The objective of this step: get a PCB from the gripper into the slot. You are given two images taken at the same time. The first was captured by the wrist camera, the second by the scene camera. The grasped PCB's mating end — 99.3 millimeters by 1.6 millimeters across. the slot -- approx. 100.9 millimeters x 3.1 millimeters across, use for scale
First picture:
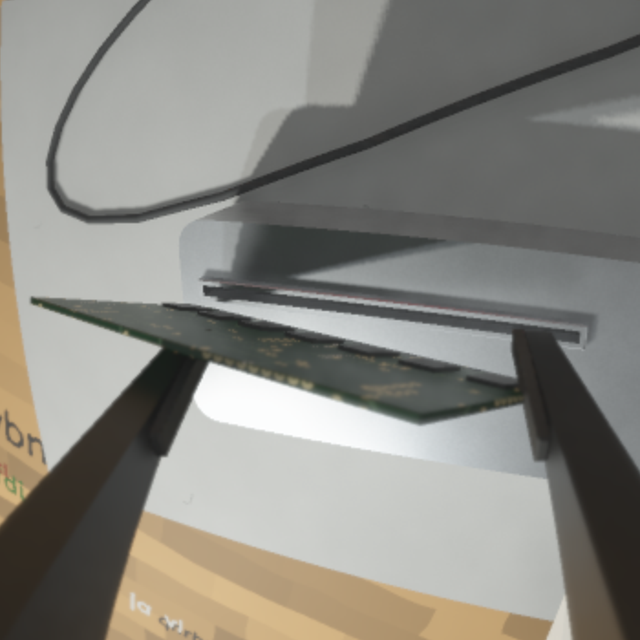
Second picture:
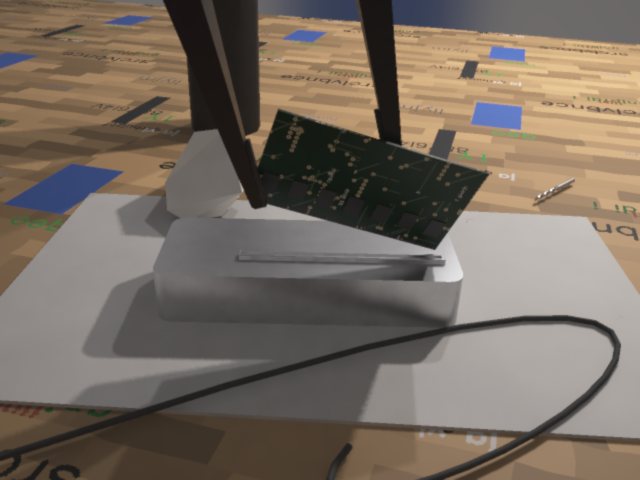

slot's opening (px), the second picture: x=342, y=254
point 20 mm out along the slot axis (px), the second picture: x=344, y=219
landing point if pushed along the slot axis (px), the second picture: x=342, y=252
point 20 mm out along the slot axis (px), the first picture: x=348, y=341
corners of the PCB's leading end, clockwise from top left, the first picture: x=217, y=308, x=549, y=385, x=547, y=393, x=216, y=314
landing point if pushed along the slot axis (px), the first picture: x=376, y=320
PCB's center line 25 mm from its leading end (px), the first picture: x=282, y=343
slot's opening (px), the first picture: x=376, y=311
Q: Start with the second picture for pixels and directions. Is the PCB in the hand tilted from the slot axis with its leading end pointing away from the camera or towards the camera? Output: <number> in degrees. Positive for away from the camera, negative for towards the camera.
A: 19
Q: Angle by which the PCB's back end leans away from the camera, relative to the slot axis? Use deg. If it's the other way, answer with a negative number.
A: -19
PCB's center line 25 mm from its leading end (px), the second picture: x=361, y=190
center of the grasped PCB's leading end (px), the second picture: x=343, y=224
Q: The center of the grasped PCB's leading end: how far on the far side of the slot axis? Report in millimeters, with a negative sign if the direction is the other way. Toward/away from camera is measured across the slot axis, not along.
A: 2
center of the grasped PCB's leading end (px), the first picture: x=354, y=344
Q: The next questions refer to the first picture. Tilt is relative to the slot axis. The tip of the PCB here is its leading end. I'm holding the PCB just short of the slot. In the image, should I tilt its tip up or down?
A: Up
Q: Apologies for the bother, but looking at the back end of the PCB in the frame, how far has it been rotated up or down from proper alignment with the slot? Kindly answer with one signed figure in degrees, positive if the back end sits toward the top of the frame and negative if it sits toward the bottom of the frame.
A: +20°
